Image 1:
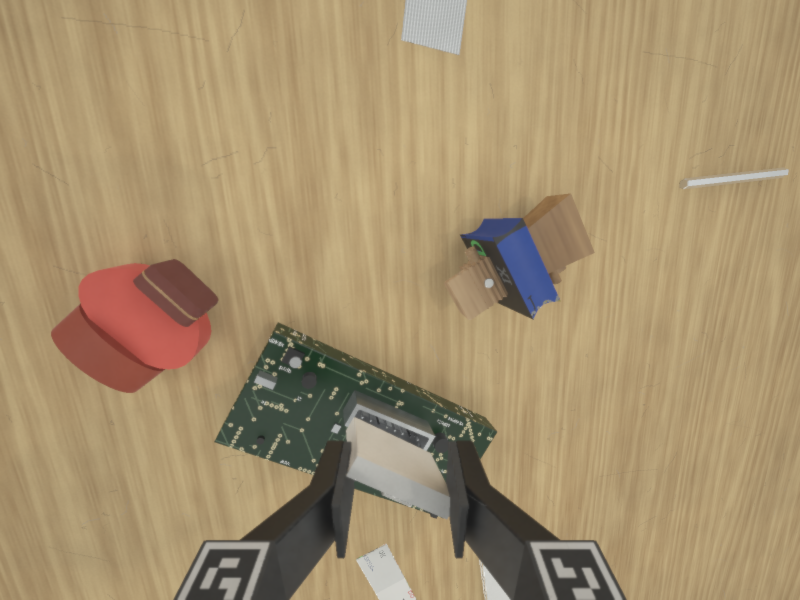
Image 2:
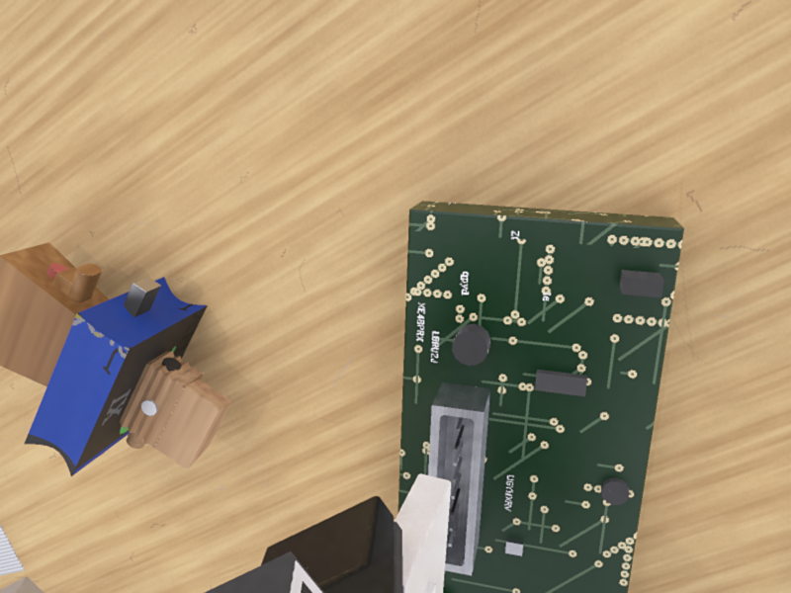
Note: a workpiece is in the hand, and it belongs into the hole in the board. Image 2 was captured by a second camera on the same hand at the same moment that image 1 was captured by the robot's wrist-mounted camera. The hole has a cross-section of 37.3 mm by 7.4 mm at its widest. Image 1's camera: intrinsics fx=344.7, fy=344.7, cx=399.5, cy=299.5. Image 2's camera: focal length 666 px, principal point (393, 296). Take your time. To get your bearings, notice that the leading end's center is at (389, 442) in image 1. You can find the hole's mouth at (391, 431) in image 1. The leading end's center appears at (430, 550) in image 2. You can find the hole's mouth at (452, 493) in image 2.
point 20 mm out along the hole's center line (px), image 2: (435, 548)
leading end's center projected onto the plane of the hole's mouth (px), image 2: (442, 511)
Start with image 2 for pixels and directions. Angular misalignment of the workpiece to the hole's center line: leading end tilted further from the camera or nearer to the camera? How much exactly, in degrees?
6 deg nearer
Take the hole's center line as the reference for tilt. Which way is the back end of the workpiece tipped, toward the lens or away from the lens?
Away from the lens
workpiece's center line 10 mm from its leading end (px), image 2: (415, 585)
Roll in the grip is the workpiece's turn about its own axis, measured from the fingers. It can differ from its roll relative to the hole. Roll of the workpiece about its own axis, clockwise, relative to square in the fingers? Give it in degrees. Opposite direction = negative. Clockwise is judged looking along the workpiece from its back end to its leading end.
+30
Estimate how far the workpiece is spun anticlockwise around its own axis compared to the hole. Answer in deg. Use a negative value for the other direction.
-1
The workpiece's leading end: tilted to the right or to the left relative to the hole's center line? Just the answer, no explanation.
right
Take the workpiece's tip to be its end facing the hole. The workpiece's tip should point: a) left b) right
a
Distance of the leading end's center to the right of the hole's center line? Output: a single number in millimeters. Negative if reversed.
-1
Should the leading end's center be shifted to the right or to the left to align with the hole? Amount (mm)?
1 mm right
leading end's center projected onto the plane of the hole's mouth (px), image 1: (383, 423)
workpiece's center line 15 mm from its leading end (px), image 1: (396, 463)
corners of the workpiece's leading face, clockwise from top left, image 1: (353, 416), (431, 453), (423, 467), (345, 431)
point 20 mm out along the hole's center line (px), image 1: (401, 460)
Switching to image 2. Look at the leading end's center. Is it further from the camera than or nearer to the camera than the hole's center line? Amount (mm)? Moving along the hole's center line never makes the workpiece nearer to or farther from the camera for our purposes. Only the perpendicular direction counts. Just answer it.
6 mm further
